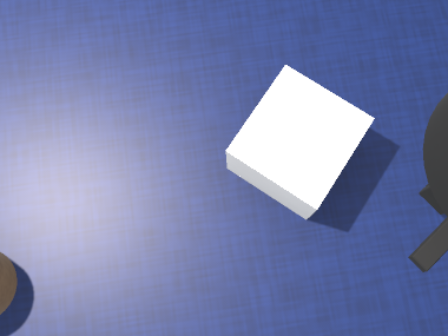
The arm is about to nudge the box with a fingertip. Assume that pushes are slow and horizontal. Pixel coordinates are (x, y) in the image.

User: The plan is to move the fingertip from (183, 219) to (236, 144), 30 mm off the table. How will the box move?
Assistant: It slides, and turns clockwise by about 15° (seen from above).
